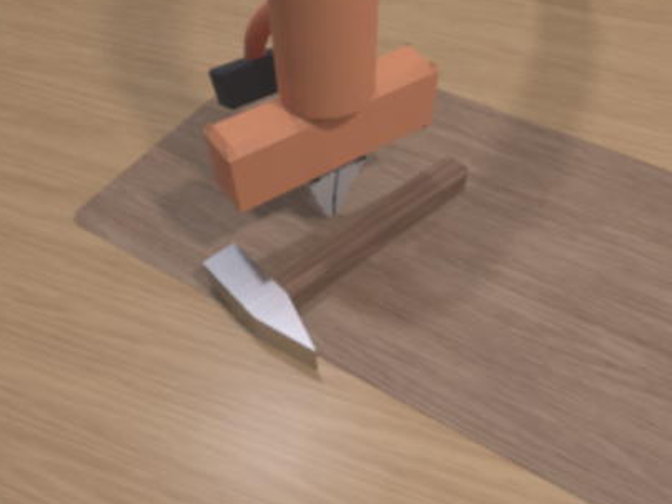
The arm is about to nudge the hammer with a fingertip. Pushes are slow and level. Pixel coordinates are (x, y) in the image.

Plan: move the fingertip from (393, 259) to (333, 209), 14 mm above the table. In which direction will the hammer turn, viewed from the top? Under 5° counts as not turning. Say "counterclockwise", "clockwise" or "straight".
counterclockwise
